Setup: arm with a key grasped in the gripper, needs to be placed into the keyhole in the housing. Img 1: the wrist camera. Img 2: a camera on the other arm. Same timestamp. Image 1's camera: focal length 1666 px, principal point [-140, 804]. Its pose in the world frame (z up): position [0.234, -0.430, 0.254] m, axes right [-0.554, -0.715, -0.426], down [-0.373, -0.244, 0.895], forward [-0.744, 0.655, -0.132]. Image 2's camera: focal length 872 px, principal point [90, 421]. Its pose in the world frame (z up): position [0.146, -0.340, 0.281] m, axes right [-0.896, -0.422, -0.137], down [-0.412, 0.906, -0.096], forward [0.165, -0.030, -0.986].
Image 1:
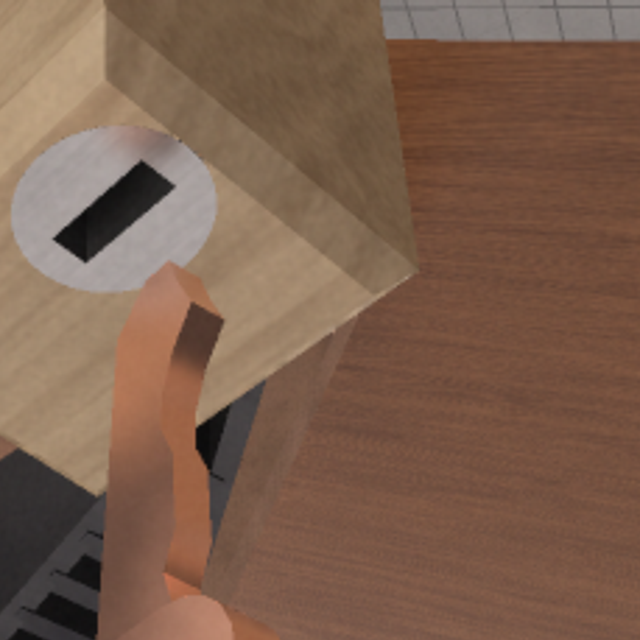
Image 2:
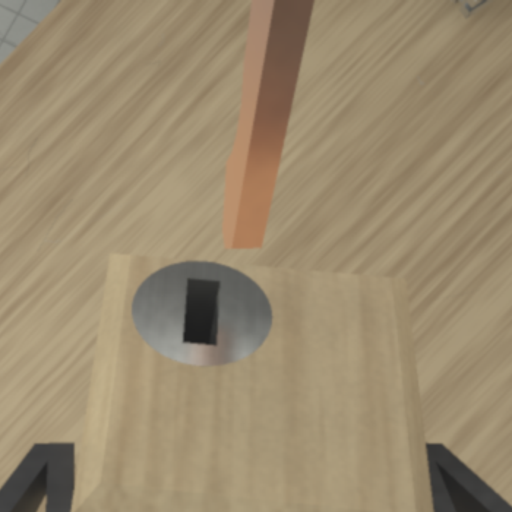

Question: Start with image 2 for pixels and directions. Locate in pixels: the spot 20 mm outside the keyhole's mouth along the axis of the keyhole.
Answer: [228, 144]
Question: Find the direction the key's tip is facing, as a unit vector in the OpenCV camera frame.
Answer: [0.02, 0.51, 0.86]
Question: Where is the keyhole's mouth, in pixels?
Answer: [201, 311]
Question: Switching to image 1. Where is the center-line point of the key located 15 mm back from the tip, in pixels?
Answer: [164, 456]
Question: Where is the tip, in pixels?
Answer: [172, 280]
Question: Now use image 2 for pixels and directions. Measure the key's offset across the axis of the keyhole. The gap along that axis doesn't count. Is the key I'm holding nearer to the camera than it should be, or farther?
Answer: It's farther than it should be.
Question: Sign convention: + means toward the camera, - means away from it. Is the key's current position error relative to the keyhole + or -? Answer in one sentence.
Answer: The error is -.
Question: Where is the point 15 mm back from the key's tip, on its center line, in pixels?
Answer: [260, 107]
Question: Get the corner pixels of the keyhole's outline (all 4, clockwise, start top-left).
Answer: [187, 278], [220, 281], [216, 346], [182, 343]
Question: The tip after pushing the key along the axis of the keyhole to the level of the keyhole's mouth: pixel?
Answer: [227, 291]
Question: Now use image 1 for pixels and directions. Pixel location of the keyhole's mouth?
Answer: [112, 212]
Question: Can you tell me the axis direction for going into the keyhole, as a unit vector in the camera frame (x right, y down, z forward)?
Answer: [0.07, -0.86, 0.51]
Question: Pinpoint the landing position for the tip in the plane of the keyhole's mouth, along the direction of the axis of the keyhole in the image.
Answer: [169, 205]
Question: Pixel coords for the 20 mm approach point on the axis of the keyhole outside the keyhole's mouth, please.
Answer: [115, 428]
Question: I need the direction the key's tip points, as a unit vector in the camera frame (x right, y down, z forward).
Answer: [0.12, -0.88, 0.47]
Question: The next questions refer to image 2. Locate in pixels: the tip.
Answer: [237, 238]
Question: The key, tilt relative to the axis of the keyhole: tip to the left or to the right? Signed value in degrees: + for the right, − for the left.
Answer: 1
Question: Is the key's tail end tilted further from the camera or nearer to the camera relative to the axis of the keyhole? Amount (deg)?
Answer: nearer, 4 degrees
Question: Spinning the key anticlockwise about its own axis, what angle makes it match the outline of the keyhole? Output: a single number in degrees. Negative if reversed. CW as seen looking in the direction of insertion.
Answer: -8
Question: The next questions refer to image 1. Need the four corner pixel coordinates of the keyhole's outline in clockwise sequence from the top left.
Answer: [51, 238], [141, 159], [176, 186], [85, 263]
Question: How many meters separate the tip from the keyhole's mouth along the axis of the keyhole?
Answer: 0.0073 m
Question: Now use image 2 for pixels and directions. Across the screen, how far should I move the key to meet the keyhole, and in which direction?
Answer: 2.2 mm to the left
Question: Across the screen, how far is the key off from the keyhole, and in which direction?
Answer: 2.2 mm to the right
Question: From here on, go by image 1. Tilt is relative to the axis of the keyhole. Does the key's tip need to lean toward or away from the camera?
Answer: It needs to lean away from the camera.
